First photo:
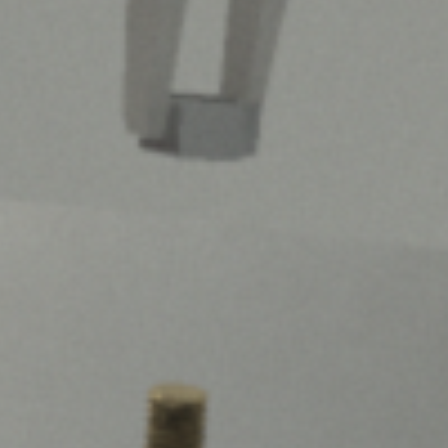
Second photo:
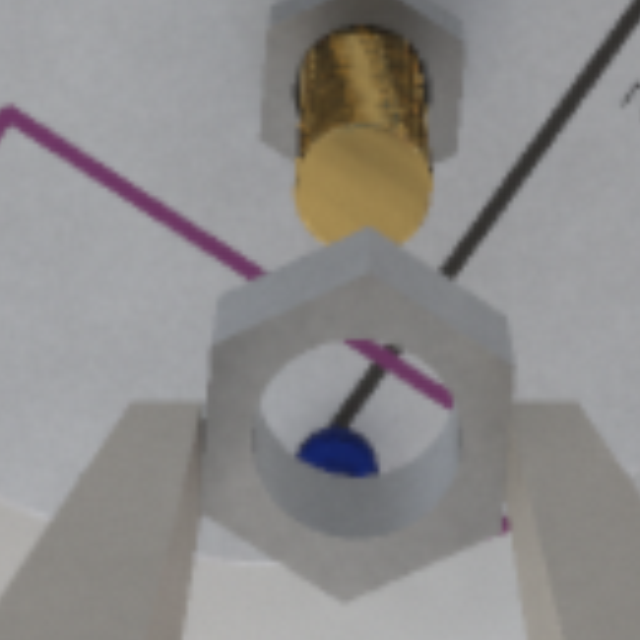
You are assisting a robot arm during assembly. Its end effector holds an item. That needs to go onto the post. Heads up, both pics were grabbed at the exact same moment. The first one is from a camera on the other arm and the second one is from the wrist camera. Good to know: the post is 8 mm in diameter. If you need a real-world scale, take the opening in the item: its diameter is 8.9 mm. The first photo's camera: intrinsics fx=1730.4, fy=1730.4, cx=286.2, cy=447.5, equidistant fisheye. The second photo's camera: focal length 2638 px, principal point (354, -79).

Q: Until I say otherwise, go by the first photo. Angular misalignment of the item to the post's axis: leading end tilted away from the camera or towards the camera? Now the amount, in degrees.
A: 0°

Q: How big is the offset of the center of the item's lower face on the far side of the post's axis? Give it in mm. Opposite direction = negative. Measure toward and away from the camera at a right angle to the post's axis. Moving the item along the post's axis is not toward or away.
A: 0

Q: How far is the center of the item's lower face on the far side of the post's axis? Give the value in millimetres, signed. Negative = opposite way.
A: 0
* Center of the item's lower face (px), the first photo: (198, 153)
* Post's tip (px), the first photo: (178, 391)
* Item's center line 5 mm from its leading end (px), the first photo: (201, 112)
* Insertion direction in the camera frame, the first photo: [-0.09, 0.95, 0.29]
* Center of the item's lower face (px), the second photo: (356, 382)
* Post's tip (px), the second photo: (363, 191)
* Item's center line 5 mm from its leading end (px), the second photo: (356, 424)
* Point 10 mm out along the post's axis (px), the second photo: (364, 245)
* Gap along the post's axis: 30 mm
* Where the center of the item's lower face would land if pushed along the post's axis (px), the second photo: (356, 191)
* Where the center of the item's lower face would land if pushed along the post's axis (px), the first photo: (180, 390)

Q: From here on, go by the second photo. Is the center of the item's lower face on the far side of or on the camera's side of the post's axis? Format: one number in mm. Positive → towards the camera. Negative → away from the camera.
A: 0
